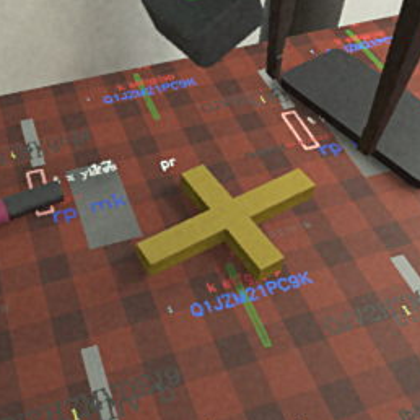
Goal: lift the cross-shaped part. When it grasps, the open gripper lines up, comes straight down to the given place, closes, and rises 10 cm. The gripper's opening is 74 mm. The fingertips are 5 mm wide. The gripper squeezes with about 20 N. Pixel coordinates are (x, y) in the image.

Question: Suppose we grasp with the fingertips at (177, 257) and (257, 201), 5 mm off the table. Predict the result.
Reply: A finger hits the cross-shaped part on the way in.
